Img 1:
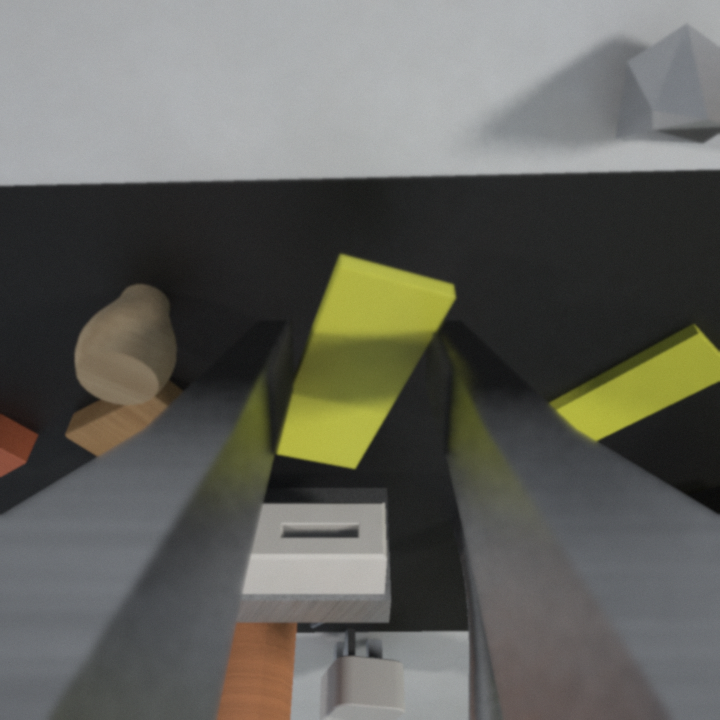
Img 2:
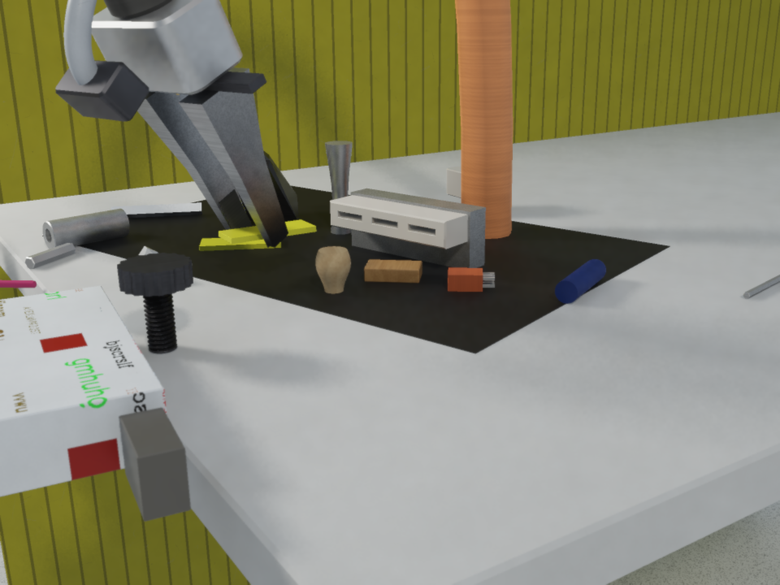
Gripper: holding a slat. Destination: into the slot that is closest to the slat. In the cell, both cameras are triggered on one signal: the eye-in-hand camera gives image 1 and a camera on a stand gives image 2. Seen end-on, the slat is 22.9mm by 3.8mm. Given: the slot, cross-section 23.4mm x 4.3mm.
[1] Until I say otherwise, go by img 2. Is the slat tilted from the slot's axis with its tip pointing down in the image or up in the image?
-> down
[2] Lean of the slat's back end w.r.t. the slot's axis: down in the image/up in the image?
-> up
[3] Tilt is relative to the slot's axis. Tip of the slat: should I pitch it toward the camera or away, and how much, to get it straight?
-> Away, 17°
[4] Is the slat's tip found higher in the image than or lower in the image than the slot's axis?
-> higher
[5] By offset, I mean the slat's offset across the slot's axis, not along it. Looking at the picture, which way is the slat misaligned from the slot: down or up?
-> Up
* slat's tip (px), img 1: (312, 454)
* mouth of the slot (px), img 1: (319, 530)
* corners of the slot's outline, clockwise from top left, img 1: (282, 524), (358, 524), (358, 536), (280, 536)
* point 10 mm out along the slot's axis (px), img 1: (318, 513)
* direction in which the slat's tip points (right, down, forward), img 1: [-0.32, 0.65, 0.69]
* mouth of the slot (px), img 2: (349, 216)
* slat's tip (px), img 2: (308, 225)
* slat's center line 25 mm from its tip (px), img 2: (275, 230)
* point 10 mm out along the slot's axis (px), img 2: (340, 218)
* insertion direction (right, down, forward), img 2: [0.64, -0.25, 0.73]
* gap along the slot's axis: 41.6 mm
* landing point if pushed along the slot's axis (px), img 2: (349, 214)
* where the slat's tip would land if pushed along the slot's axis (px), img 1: (319, 534)
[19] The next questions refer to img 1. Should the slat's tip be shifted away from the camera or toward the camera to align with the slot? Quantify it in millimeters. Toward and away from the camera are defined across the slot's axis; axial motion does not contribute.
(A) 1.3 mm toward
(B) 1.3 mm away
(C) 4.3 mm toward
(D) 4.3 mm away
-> B
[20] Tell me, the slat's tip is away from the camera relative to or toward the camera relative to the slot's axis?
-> toward
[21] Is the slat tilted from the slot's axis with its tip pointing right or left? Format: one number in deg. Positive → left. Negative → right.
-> 18
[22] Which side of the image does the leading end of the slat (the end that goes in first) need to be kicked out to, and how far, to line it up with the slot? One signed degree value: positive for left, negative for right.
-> -18°
